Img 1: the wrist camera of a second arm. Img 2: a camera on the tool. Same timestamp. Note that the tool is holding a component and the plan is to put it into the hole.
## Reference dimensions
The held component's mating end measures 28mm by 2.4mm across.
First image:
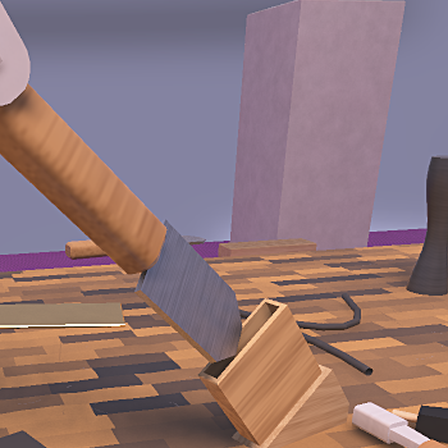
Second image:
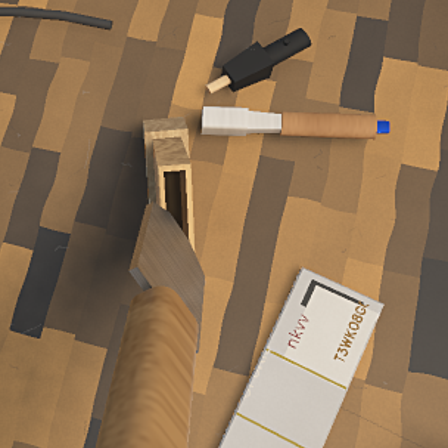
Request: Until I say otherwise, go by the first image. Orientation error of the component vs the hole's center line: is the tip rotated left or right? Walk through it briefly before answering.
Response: Tip at [237, 341]
50 mm back along its center line: [137, 241]
If it were straight, that would be at [166, 227]
The difference has a component of 33.2 px left
At about 3.64 px/mm, that's 33.2 / 3.64 = 9.1 mm
Its rear end leans asin(9.1 / 50) = 10° that way, so its tip points right
Answer: Right
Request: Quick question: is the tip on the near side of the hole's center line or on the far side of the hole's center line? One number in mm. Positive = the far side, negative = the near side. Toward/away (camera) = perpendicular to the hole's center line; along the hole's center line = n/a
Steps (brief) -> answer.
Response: The first image: tip at [237, 341], hole at [241, 339]
The second image: tip at [178, 228], hole at [177, 222]
Let g be the gap along the axis, d the offset away from the first image's camera, and s the offset to the right in the first image
s ≈ -1.3 mm
In the first image it looks 0.2 mm out along the axis: 0.74 g + 0.68 d = 0.2
In the second image it looks 1.8 mm out along the axis: 0.34 g - 0.55 d - 0.77 s = 1.8
Solving: g = 1.0 mm, d = -0.8 mm
Answer: -0.8
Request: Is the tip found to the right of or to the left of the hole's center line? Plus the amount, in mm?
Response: Left, 1.3 mm
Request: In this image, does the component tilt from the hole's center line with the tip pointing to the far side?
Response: No
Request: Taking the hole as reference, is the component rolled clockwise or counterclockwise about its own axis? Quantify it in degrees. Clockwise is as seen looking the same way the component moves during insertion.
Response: Counterclockwise, 29°
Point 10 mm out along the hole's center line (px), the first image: [229, 319]
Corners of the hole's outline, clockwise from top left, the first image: [265, 301], [279, 306], [216, 378], [203, 372]
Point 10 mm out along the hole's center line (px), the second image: [180, 234]
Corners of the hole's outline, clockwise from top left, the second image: [163, 171], [185, 169], [190, 271], [169, 272]
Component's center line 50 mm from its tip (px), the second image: [162, 326]
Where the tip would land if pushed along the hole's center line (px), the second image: [178, 227]
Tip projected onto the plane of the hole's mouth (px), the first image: [239, 343]
